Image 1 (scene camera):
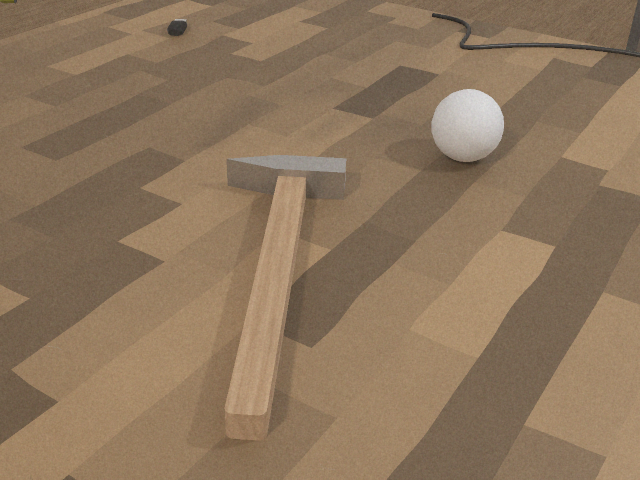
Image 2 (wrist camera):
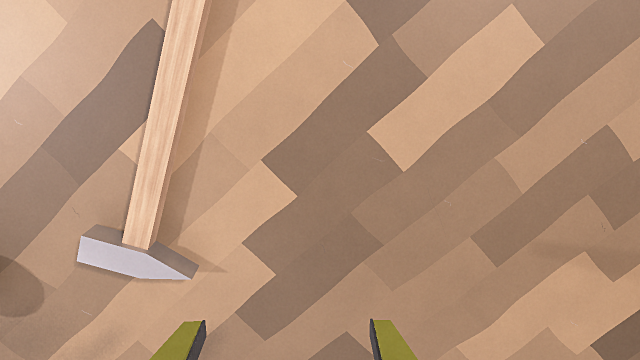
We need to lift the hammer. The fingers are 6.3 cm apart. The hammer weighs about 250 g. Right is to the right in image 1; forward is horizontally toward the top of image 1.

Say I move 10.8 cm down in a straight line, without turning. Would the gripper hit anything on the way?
No
